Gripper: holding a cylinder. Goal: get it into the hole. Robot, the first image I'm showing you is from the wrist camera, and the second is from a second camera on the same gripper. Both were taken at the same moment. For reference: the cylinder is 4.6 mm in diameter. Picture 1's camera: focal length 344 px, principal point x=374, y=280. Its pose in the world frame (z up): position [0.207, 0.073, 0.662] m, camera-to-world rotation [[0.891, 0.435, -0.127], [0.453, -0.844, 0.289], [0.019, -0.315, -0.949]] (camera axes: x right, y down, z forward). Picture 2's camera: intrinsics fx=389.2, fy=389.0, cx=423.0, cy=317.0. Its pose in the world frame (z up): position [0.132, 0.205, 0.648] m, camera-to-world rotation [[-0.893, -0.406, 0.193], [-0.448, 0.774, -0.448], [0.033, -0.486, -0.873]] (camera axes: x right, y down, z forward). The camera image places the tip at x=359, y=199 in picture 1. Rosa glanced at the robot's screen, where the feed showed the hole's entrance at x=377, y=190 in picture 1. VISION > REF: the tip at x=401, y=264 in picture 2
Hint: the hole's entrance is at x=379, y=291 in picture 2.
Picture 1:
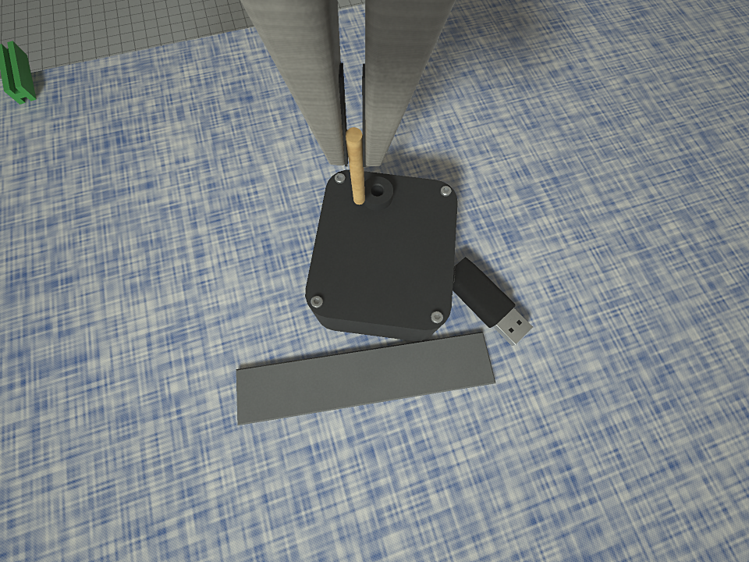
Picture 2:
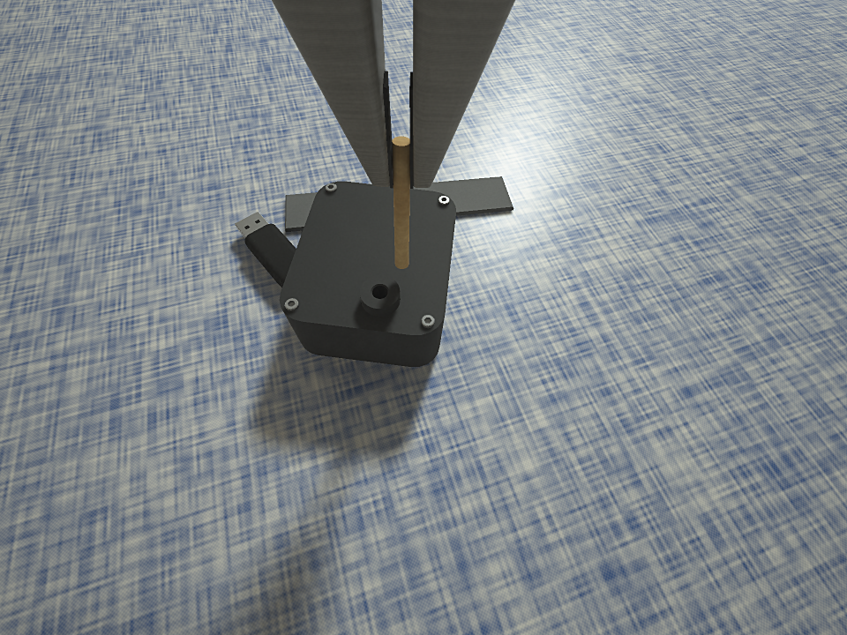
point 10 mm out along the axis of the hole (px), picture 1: x=377, y=175
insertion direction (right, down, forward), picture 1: [-0.02, 0.31, 0.95]
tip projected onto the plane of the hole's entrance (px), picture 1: x=359, y=206
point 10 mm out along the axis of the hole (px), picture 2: x=377, y=274
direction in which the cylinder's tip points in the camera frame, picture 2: [-0.04, 0.60, 0.80]
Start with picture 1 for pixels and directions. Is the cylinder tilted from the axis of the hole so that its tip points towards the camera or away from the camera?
away
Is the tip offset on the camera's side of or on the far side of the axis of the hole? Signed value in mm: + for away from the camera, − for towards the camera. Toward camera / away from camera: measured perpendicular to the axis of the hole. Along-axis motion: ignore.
-8
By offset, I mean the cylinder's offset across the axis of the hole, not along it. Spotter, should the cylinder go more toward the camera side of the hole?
No
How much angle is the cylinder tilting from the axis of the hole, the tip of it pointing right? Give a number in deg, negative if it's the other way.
+1
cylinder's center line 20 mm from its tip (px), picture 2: x=401, y=215
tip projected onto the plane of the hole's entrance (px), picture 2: x=402, y=273
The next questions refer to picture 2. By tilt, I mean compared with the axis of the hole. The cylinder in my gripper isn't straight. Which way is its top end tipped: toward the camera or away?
Away from the camera.
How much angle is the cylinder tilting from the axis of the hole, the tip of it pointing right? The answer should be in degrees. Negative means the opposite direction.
-1
